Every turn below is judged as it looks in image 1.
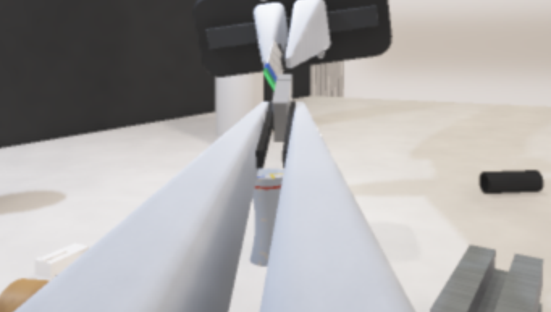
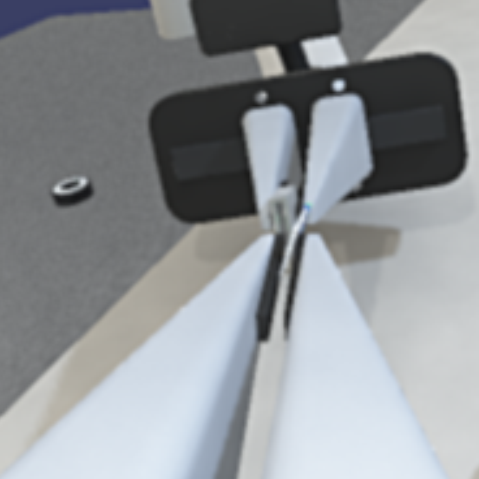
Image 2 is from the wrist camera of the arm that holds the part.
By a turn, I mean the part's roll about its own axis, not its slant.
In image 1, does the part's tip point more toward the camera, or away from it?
toward
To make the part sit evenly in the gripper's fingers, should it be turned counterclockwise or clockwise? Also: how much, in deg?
clockwise, 19 deg
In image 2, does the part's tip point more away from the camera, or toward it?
away
